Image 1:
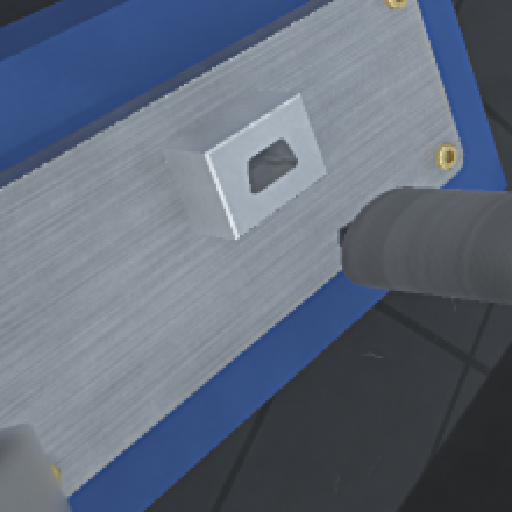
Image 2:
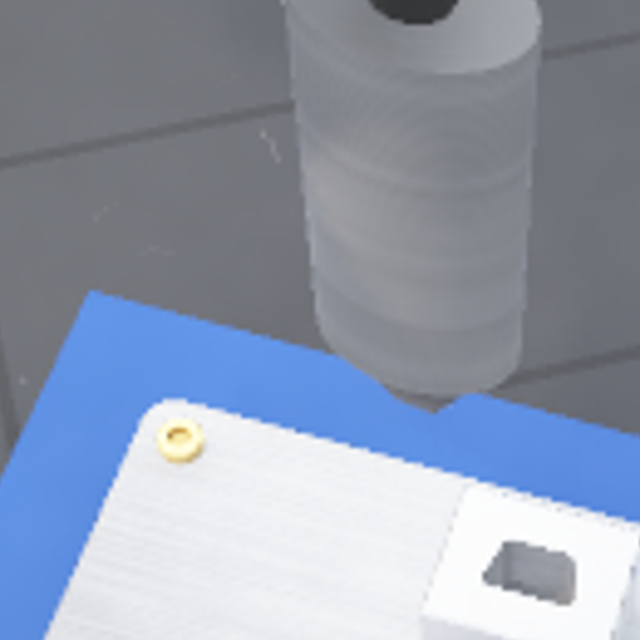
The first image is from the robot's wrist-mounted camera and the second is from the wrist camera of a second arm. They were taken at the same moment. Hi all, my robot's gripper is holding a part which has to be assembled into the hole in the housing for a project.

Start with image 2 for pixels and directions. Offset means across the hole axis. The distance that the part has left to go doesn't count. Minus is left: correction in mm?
10.8 mm
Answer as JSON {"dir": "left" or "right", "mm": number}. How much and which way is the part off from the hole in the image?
{"dir": "left", "mm": 10.8}
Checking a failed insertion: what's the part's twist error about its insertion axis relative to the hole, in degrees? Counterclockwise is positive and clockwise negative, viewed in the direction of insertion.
-7.3°
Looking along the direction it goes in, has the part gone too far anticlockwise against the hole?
No
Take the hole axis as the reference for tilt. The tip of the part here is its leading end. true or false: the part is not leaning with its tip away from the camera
true
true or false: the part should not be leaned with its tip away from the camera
false
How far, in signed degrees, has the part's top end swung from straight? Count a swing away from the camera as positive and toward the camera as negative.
+3.1°
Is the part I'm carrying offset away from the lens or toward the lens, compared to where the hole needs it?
It's offset away from the lens.
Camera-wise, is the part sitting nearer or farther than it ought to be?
farther
